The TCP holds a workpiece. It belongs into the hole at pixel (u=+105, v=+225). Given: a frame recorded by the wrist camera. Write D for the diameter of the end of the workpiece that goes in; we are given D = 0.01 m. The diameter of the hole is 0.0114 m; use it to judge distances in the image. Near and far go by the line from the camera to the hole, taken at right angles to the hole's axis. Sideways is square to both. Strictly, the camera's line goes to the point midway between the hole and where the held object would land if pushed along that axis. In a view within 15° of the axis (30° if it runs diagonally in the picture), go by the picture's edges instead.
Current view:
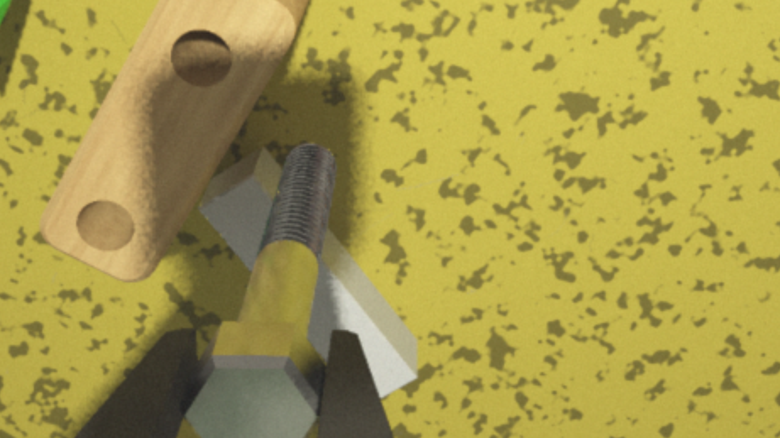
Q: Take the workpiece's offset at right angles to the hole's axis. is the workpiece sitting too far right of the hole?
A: yes
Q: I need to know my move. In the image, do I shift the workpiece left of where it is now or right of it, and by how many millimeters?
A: Left of it, 31 mm
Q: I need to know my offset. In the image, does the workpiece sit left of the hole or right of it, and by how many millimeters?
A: Right of it, 31 mm
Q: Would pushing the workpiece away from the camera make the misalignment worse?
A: No
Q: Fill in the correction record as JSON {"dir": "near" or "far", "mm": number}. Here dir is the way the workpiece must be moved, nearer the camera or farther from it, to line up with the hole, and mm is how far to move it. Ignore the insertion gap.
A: {"dir": "far", "mm": 30}
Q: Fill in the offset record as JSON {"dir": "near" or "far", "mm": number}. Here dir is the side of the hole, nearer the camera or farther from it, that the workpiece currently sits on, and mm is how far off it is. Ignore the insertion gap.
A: {"dir": "near", "mm": 30}
